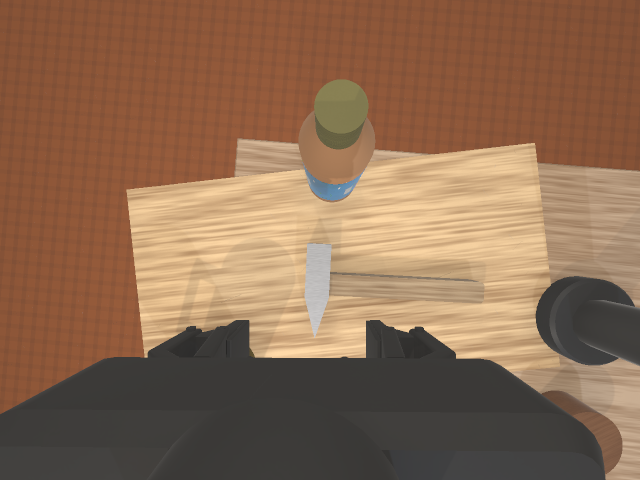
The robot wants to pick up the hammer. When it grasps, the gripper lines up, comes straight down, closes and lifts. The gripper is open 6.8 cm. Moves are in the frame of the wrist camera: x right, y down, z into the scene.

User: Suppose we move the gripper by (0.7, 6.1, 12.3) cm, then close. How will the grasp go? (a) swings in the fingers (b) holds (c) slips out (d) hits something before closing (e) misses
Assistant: e
